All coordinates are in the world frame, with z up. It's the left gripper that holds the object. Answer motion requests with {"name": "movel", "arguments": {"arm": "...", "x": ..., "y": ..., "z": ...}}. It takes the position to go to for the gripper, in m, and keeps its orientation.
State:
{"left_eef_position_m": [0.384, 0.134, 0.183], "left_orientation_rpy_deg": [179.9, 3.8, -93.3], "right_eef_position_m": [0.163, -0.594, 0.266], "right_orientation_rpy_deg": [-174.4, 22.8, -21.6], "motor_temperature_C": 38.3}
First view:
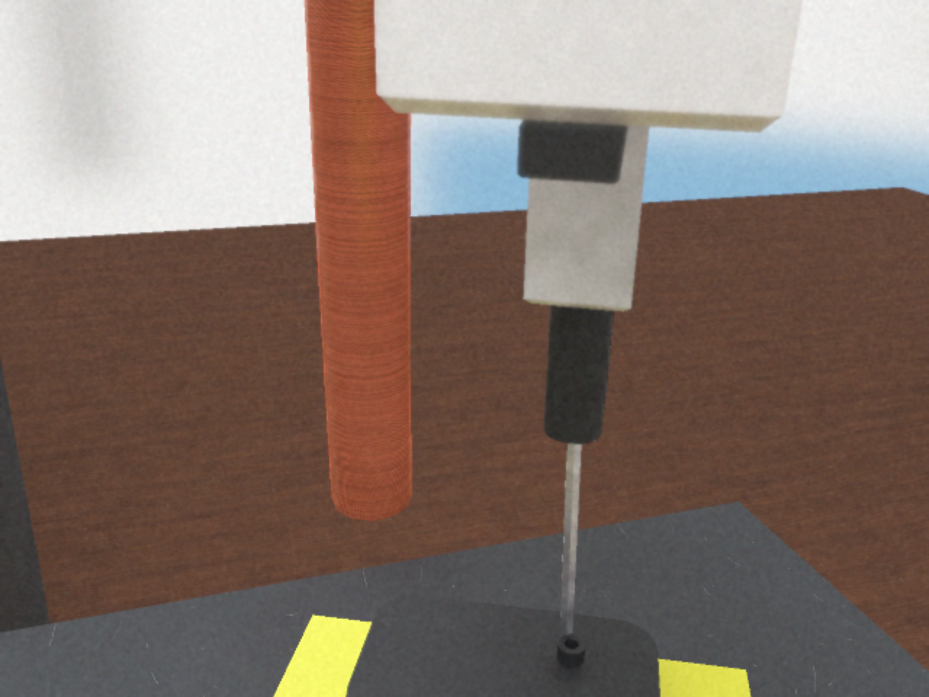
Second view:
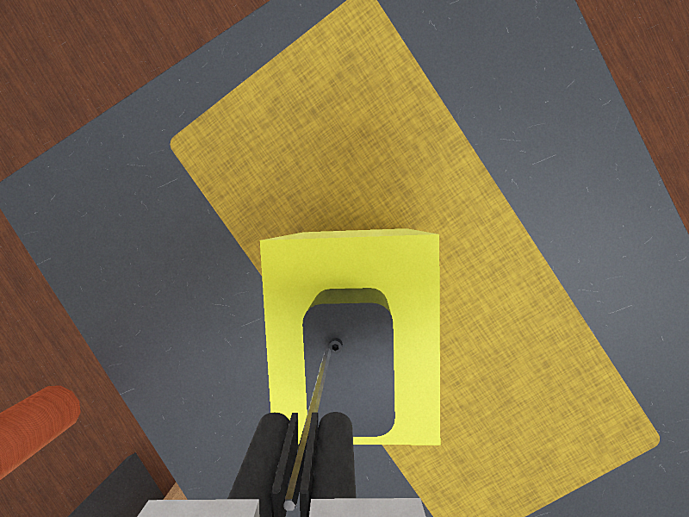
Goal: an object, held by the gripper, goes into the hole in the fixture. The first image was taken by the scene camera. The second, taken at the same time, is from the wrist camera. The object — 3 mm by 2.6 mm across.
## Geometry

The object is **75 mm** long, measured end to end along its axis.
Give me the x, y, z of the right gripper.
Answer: [0.163, -0.594, 0.266]
